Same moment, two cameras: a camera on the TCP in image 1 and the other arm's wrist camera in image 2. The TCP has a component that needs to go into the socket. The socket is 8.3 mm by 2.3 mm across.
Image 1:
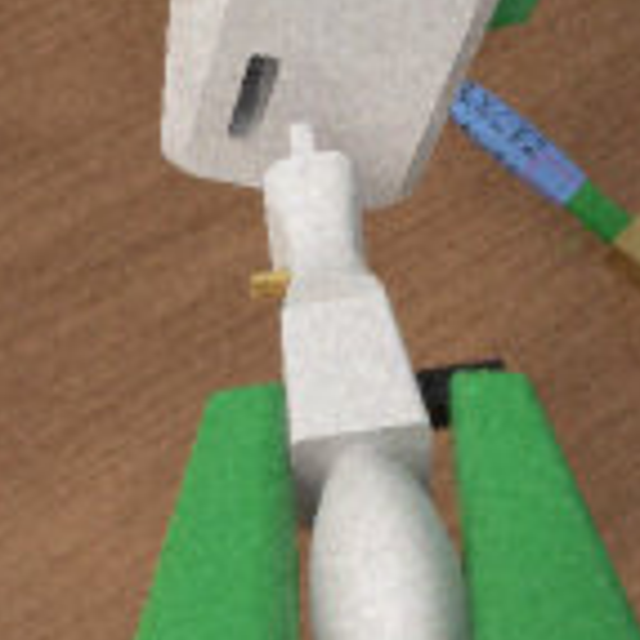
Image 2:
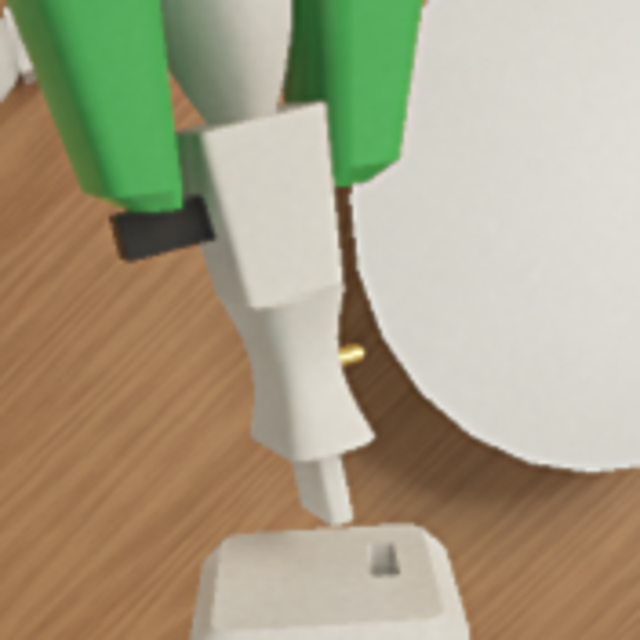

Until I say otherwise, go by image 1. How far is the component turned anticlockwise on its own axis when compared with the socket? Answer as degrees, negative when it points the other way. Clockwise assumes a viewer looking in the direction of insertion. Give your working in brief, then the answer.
Across its tip, its midline runs from (290, 160) to (315, 157)
Matched to the socket, that would run from (291, 157) to (315, 160)
So it's rolled about 18° anticlockwise
Answer: +18
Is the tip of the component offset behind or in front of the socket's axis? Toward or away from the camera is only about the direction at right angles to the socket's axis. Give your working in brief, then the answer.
Image 1: tip at (303, 158), socket at (253, 98)
Image 2: tip at (326, 512), socket at (382, 559)
Let g be the gap along the axis, d the offset away from image 1's camera, and s the offset to the right in image 1
s ≈ 3.7 mm
In image 1 it looks 4.0 mm out along the axis: 0.69 g + 0.73 d - 0.01 s = 4.0
In image 2 it looks 3.7 mm out along the axis: 0.95 g + 0.3 d - 0.08 s = 3.7
Solving: g = 3.5 mm, d = 2.2 mm
Answer: behind
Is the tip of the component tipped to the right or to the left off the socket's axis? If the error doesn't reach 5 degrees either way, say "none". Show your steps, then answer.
Tip at (303, 158)
30 mm back along its center line: (368, 506)
If it were straight, that would be at (298, 501)
The difference has a component of 70.9 px to the right
At about 15.77 px/mm, that's 70.9 / 15.77 = 4.5 mm
Its back end leans asin(4.5 / 30) = 9° that way, so its tip points to the left
Answer: left
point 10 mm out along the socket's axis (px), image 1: (250, 201)
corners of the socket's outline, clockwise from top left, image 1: (251, 52), (282, 59), (255, 142), (225, 136)
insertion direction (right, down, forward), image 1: [-0.01, -0.85, 0.53]
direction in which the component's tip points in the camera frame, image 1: [-0.16, -0.85, 0.50]
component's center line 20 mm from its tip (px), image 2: (267, 240)
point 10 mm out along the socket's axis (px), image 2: (376, 428)
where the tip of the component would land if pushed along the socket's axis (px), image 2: (329, 556)
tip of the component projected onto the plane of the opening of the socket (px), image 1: (303, 124)
